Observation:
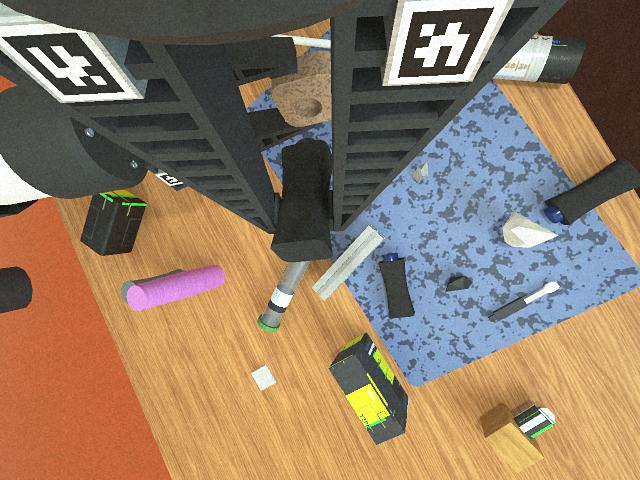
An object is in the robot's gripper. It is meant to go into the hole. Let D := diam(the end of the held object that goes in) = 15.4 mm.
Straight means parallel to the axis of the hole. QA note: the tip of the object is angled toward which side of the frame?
Right
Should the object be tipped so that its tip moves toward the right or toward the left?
Its tip should move toward the left.
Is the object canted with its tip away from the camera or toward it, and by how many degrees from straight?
Tip away from the camera, 8°
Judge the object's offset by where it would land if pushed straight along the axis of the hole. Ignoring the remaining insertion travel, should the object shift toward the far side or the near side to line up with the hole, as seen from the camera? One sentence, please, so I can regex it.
It should shift toward the near side.
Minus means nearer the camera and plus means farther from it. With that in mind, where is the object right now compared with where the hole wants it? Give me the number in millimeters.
+3.4 mm
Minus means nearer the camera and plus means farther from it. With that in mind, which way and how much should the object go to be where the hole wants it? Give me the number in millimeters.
-3.4 mm
